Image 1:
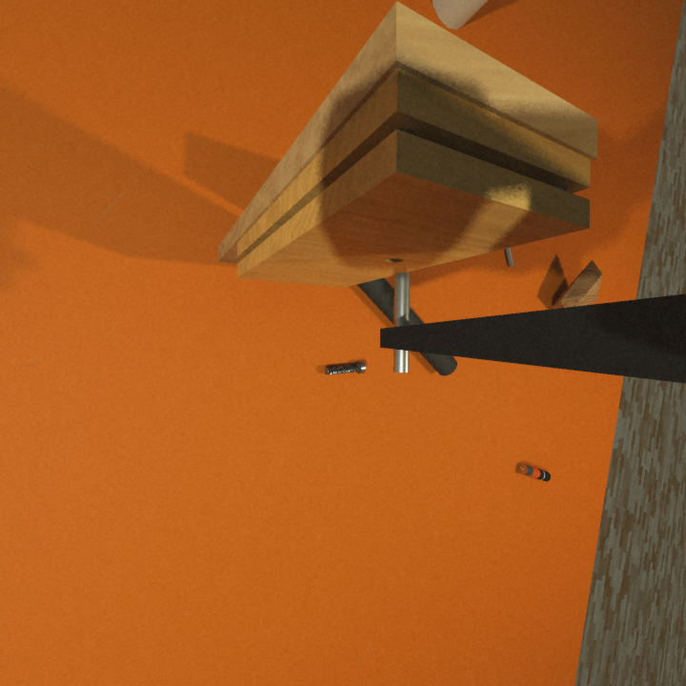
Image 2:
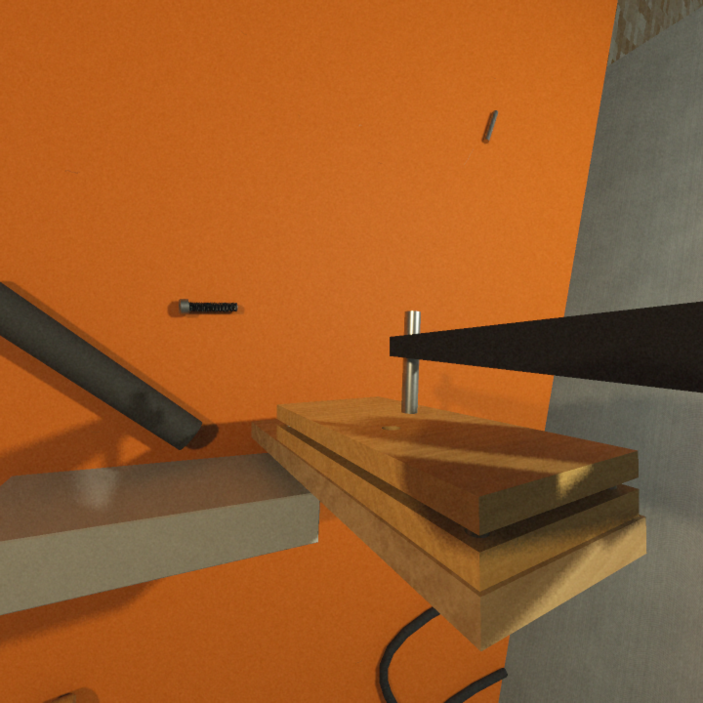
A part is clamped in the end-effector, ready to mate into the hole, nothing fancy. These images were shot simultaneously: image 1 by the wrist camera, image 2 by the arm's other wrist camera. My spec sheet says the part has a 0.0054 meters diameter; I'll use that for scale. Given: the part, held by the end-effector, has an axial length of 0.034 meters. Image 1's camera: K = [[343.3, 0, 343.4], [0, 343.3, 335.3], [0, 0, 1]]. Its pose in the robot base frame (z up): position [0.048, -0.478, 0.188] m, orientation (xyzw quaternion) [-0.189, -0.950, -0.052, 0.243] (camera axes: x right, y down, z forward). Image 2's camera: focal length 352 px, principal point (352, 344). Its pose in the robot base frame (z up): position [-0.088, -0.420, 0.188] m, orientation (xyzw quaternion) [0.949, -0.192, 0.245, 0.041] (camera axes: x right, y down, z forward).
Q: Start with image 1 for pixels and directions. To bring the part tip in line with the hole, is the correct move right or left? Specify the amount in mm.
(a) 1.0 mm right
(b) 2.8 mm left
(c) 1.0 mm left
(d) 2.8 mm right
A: b
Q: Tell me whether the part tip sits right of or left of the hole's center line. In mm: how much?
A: 2.8 mm right
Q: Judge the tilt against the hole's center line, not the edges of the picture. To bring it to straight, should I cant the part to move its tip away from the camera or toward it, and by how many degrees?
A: Tip toward the camera, 2°
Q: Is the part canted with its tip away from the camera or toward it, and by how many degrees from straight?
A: Tip away from the camera, 2°
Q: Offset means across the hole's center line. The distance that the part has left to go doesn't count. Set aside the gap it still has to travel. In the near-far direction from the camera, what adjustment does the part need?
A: Move it farther from the camera.
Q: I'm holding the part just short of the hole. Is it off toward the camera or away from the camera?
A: It's off toward the camera.
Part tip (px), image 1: (402, 274)
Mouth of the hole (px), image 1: (394, 260)
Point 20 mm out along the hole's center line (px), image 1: (394, 314)
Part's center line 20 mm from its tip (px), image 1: (401, 332)
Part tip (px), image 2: (409, 412)
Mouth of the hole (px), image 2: (391, 427)
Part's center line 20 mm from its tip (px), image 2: (411, 352)
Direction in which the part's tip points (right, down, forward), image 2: [-0.04, 1.00, 0.00]
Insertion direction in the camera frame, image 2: [0.00, 1.00, -0.02]
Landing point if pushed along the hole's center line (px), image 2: (409, 431)
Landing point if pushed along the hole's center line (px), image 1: (402, 255)
